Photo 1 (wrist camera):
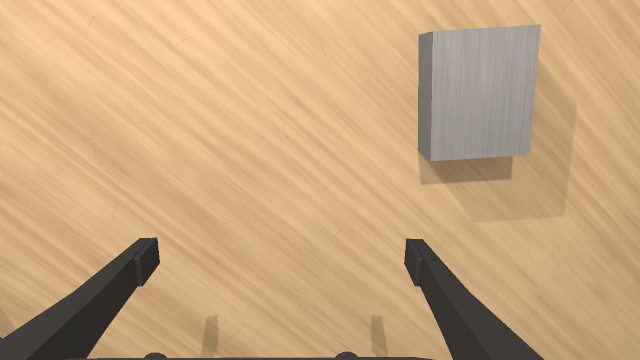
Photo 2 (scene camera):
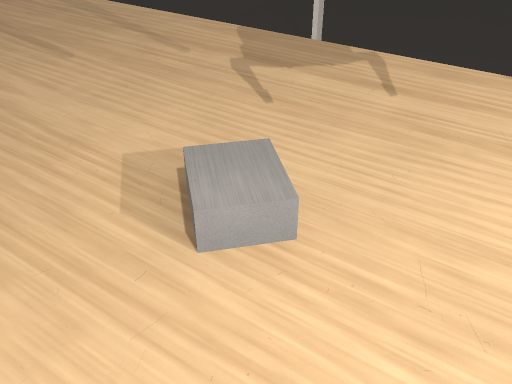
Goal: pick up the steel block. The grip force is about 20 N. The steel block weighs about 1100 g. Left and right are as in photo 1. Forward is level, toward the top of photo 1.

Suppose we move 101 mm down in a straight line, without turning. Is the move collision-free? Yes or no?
Yes
